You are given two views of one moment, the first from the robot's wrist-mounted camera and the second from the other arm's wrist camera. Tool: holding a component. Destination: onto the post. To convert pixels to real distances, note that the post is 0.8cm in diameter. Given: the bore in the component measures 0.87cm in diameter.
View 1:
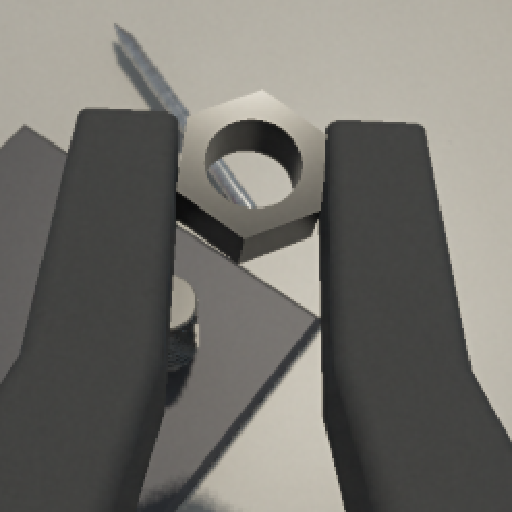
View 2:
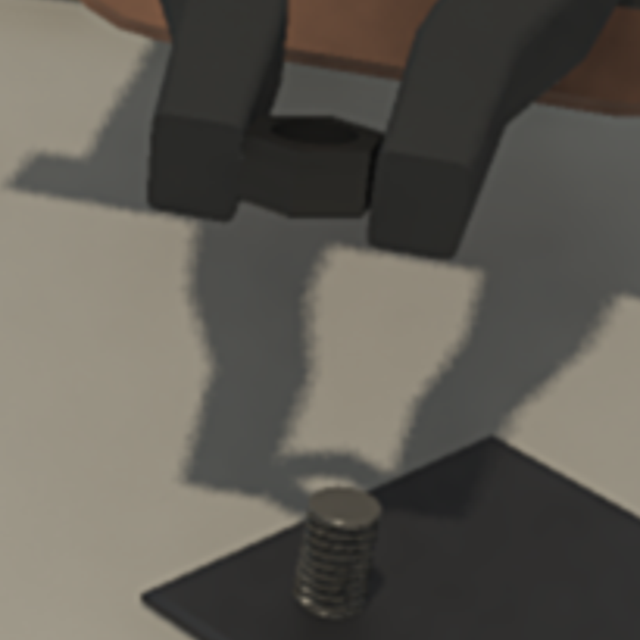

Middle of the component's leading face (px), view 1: [247, 193]
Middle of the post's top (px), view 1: [164, 301]
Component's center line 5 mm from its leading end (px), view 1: [252, 171]
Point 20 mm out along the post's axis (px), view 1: [159, 214]
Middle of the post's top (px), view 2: [344, 504]
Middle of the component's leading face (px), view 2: [307, 200]
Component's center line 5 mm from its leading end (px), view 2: [312, 150]
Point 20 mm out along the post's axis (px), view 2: [371, 335]
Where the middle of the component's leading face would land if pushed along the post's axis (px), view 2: [270, 470]
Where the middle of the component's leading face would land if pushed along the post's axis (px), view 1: [237, 334]
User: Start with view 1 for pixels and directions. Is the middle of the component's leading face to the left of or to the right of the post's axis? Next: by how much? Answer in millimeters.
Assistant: 8.6 mm right
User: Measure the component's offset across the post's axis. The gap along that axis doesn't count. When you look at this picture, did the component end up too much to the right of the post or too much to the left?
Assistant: right
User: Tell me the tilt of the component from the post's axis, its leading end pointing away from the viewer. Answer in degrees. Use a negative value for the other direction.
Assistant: +8
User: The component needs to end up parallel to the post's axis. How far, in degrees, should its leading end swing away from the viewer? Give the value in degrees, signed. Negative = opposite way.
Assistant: -8
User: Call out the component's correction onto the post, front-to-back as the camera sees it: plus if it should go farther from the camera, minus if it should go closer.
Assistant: +4.3 mm
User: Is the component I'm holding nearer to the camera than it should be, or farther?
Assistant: It's nearer than it should be.
